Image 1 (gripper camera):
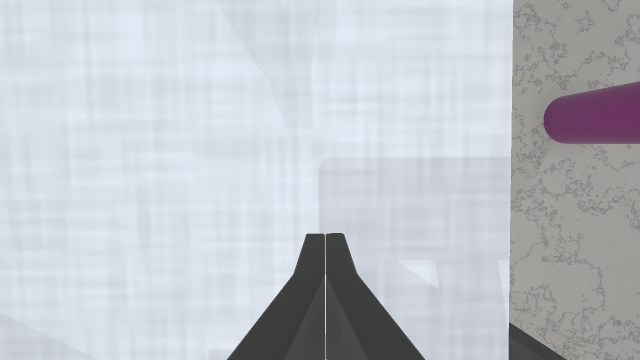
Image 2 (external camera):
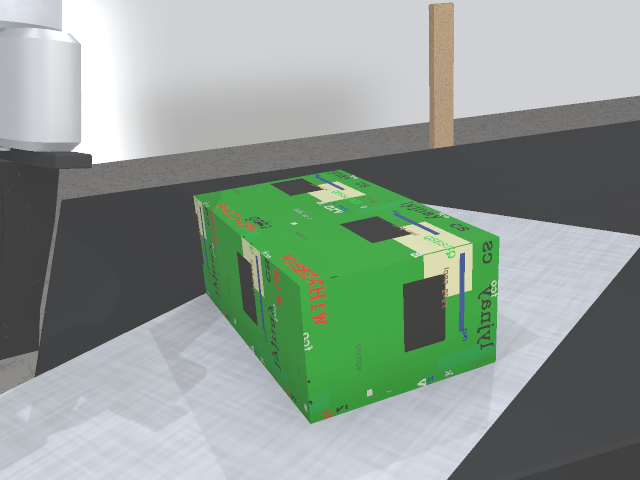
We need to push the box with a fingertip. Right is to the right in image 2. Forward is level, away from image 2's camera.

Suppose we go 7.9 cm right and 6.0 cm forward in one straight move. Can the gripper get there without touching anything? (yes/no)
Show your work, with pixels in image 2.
Path of the gripper's tip: [13, 352] to [194, 293]
Height above the table: 5.6 cm to 5.6 cm
Nothing is in the way.
Answer: yes
